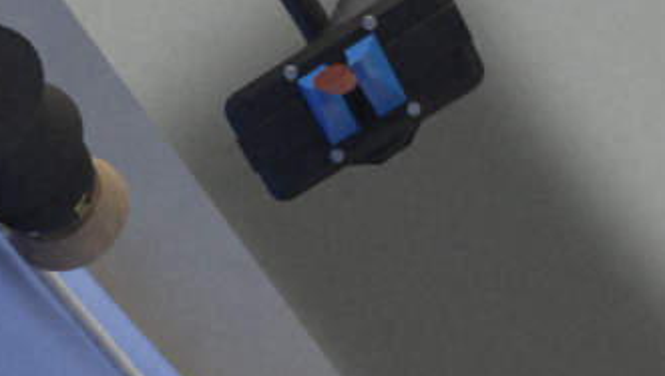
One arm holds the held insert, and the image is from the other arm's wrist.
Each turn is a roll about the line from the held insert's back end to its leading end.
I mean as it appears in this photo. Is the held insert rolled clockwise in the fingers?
yes
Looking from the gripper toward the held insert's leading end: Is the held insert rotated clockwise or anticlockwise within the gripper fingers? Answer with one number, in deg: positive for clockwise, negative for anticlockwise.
-6.7
